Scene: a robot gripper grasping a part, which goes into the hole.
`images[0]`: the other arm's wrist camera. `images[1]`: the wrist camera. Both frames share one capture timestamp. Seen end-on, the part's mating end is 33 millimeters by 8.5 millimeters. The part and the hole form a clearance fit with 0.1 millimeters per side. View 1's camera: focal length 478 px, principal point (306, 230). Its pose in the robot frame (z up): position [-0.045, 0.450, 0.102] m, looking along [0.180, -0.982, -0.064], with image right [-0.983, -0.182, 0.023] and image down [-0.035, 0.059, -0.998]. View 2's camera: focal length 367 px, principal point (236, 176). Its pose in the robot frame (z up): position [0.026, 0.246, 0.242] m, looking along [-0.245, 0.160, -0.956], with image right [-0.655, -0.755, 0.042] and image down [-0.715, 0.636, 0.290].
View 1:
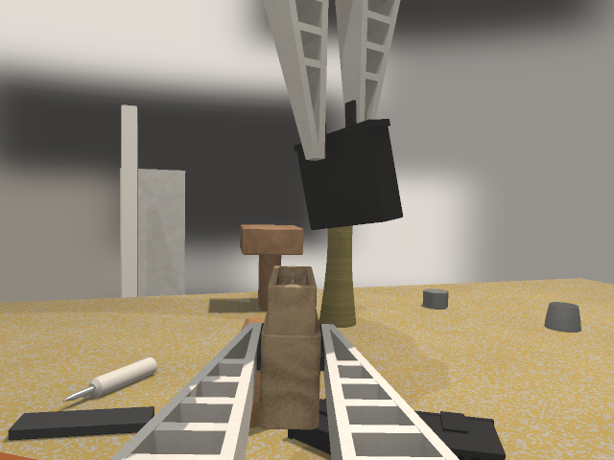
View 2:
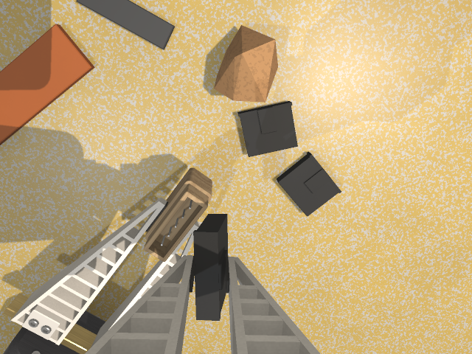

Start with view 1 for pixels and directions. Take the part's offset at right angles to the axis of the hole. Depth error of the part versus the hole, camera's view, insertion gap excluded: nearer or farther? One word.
farther

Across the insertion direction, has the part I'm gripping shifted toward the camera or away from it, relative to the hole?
It has shifted away from the camera.

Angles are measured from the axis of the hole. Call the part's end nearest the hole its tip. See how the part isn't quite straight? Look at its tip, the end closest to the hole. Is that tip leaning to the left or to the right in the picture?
Right

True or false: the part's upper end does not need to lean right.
false

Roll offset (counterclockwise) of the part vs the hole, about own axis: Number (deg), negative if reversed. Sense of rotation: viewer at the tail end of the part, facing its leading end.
+38

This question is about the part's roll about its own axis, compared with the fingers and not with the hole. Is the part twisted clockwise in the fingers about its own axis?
no
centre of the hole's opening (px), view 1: (292, 274)
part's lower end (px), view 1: (354, 224)
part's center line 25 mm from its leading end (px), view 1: (340, 146)
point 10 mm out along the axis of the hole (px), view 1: (293, 241)
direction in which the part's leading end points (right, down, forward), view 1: [0.18, 0.98, 0.05]
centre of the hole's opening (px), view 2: (175, 228)
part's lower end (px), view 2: (218, 249)
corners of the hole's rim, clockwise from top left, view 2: (187, 196), (202, 207), (163, 258), (148, 248)
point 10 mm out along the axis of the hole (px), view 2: (172, 237)
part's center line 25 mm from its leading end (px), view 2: (208, 272)
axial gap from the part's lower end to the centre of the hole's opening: 15 mm
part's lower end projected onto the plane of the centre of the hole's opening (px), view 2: (218, 234)
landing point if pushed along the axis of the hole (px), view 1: (352, 271)
